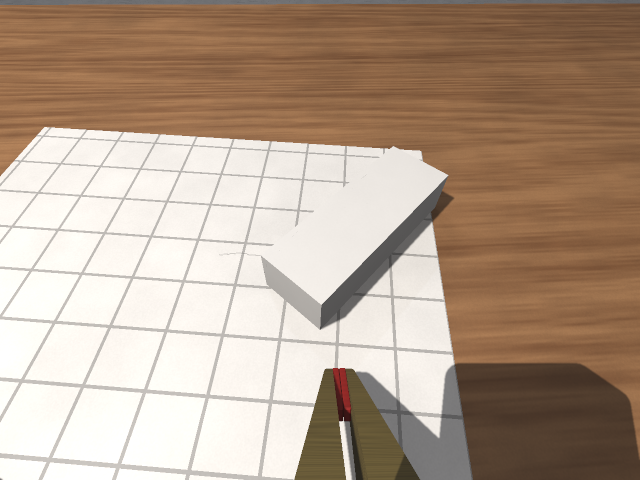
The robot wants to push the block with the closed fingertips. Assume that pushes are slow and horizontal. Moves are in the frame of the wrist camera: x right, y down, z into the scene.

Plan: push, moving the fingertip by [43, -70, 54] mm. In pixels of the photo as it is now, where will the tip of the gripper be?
[414, 200]

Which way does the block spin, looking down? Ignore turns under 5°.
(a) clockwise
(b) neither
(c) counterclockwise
c

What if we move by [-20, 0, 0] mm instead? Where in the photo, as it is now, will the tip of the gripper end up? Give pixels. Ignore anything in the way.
[285, 373]

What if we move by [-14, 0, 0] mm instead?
[301, 373]
